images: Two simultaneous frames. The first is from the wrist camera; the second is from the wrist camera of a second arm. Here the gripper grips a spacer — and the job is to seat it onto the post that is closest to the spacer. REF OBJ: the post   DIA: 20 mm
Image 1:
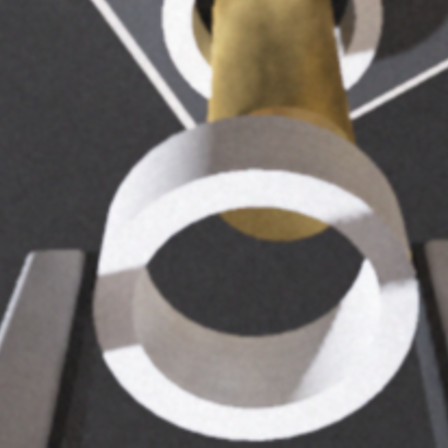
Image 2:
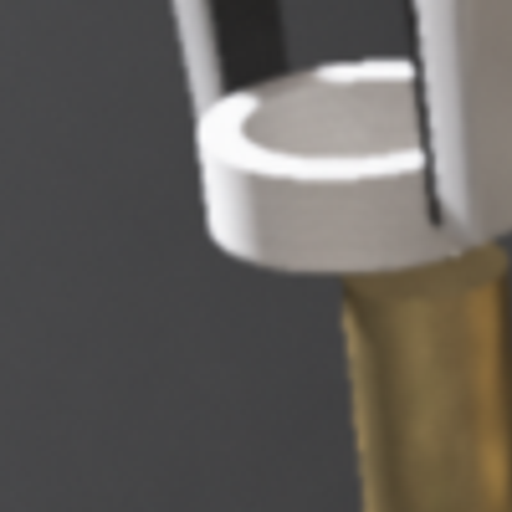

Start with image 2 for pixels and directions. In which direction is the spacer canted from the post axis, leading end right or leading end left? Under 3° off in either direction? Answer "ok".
ok
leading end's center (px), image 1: [255, 244]
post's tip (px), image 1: [282, 175]
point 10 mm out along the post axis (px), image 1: [285, 223]
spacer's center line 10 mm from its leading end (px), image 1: [256, 300]
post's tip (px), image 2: [424, 266]
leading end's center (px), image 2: [369, 211]
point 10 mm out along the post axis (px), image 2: [417, 188]
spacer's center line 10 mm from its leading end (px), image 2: [361, 131]
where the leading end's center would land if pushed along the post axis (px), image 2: [375, 270]
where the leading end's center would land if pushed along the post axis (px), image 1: [254, 207]
